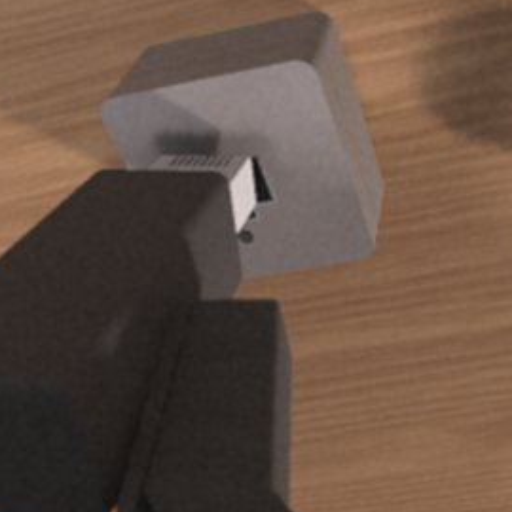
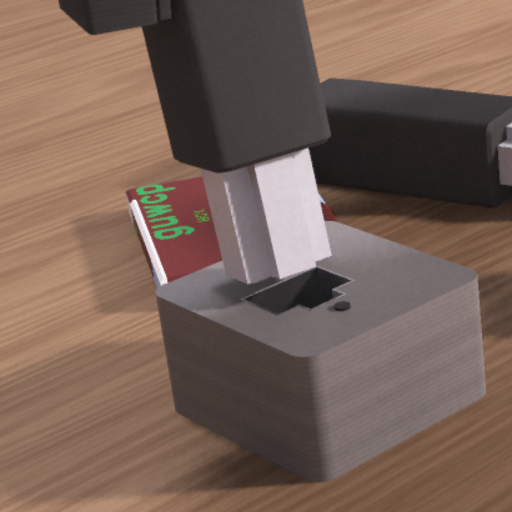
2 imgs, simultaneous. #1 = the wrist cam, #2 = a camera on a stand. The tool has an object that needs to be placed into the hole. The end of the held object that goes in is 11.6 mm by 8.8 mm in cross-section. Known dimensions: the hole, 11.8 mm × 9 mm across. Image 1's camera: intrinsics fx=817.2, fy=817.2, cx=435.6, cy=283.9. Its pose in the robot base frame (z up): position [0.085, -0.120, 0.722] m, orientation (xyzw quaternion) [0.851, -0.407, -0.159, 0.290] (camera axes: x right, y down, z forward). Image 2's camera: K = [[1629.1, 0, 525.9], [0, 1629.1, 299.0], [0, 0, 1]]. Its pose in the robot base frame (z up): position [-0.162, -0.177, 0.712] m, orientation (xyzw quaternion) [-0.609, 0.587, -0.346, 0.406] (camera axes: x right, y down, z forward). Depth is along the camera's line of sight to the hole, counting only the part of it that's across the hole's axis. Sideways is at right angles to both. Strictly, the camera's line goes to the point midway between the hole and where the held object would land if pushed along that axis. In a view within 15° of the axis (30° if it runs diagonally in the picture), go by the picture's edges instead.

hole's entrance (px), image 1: (224, 186)
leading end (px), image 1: (210, 179)
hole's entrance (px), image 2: (298, 290)
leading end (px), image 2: (279, 267)
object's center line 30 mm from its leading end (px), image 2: (225, 29)
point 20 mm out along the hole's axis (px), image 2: (278, 138)
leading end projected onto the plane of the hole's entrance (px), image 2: (281, 285)
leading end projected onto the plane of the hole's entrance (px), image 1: (214, 169)

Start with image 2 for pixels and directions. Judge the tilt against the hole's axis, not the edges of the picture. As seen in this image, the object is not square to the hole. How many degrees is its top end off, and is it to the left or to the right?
5 degrees, to the left

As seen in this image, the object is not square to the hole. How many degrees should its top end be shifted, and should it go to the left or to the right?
5 degrees, to the right

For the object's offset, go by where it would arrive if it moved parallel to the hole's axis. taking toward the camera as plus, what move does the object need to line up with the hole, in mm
+2.1 mm

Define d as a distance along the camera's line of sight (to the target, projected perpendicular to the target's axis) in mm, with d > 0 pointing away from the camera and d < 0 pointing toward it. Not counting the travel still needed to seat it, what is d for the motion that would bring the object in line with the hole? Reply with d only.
-2.1

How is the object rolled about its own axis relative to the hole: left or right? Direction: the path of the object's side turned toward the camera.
left

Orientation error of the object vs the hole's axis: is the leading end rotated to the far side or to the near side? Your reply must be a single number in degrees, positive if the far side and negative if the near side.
-8

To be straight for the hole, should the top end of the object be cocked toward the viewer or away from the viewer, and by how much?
Toward the viewer, 8°

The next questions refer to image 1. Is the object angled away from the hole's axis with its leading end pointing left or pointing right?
right

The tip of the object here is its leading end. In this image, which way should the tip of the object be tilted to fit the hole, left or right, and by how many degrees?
Left, 6 degrees
